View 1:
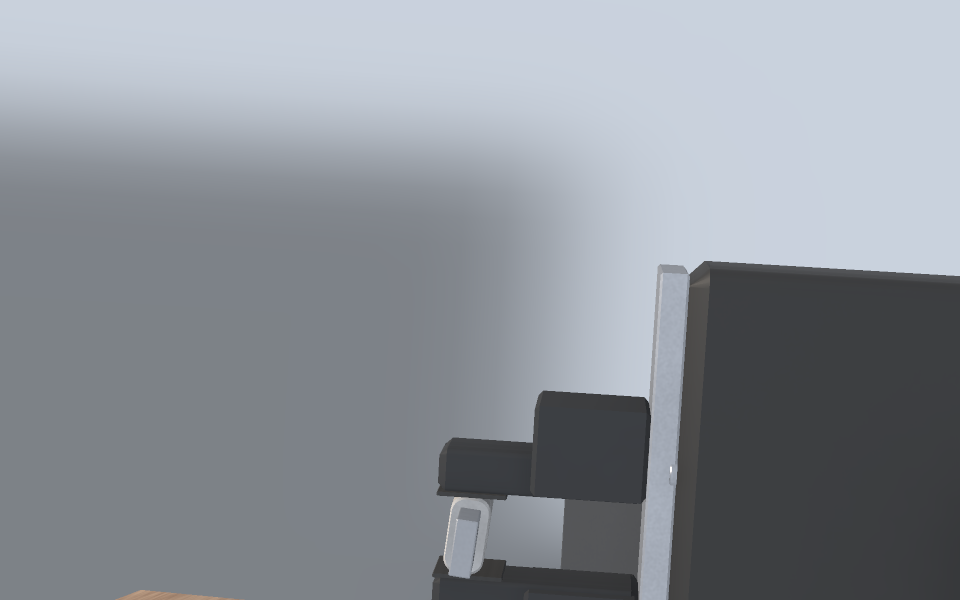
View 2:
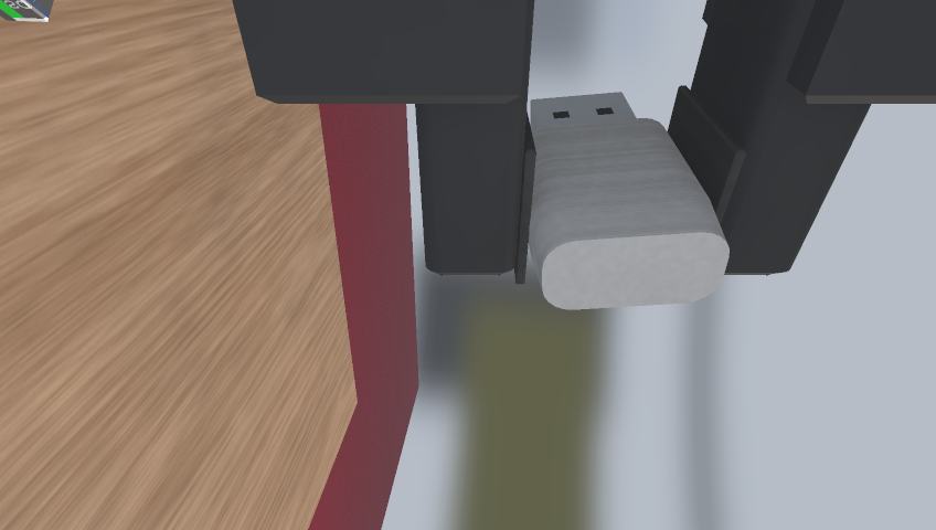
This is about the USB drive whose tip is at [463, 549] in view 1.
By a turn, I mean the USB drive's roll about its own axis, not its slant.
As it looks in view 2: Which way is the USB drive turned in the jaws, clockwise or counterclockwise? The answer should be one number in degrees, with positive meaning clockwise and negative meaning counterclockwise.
-5
